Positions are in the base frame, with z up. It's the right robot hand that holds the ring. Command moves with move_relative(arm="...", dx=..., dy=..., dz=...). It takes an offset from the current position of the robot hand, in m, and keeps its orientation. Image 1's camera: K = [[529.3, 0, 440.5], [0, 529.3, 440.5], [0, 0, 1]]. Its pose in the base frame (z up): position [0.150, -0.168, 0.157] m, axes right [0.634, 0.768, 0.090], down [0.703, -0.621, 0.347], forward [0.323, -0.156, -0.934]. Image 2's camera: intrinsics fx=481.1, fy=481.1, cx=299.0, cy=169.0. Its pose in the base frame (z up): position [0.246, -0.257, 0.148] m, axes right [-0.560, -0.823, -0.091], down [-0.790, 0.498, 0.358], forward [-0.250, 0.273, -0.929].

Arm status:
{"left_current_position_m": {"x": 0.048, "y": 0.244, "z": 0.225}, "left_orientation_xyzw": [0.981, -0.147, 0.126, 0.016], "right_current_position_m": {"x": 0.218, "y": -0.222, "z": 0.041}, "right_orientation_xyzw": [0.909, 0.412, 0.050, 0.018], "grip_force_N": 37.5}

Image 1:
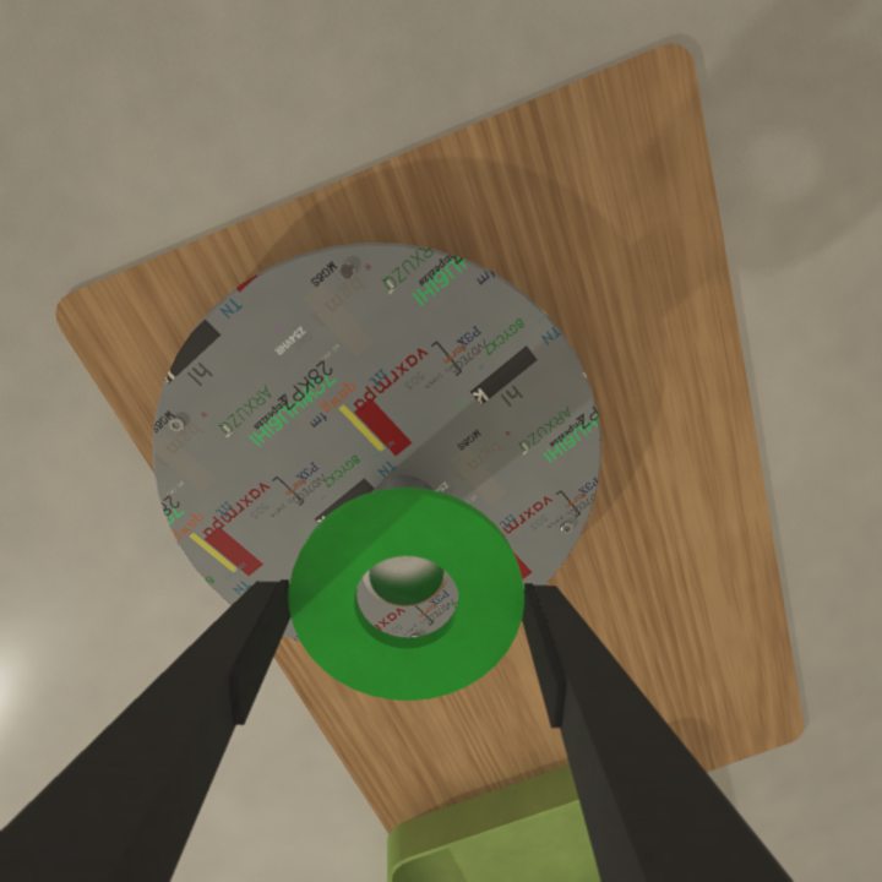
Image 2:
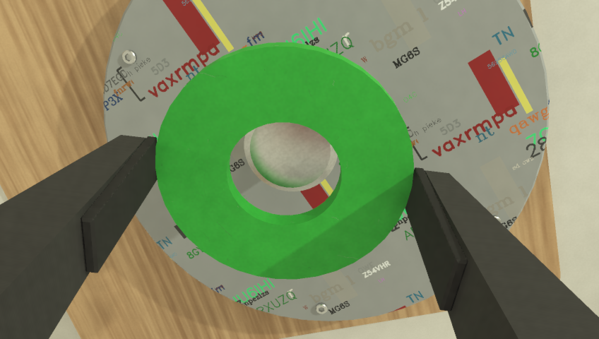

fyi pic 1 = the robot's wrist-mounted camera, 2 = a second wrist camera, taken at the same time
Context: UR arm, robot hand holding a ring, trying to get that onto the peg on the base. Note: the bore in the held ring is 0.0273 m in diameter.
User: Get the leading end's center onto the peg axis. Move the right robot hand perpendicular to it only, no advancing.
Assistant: move_relative(arm="right", dx=0.001, dy=-0.001, dz=0.000)
